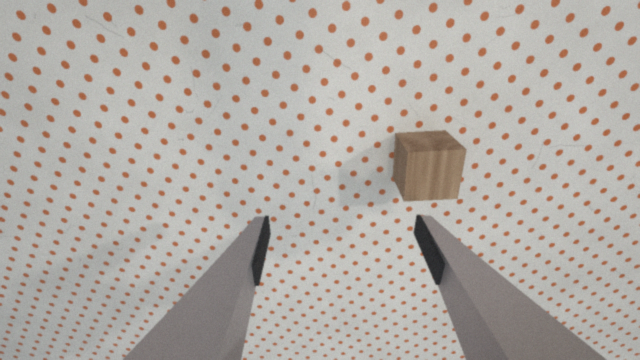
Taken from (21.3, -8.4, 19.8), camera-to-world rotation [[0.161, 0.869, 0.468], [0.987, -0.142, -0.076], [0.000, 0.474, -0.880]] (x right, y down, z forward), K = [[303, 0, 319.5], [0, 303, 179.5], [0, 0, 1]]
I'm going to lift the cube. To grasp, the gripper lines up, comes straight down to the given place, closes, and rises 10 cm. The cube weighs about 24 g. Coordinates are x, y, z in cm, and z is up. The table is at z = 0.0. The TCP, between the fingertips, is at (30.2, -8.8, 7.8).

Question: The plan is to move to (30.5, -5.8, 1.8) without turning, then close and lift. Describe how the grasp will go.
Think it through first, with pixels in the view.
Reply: Open fingertips: (329, 165) and (435, 164)
Their height above the table: 1.8 cm
Way in: a finger hits the cube at (446, 168).
Answer: A finger hits the cube on the way in.

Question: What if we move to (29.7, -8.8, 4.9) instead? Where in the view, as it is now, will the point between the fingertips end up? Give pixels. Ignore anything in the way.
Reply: (337, 184)

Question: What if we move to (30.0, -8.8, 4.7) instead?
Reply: (338, 188)

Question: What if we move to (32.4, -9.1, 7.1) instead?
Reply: (341, 248)

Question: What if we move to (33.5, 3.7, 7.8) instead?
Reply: (596, 243)
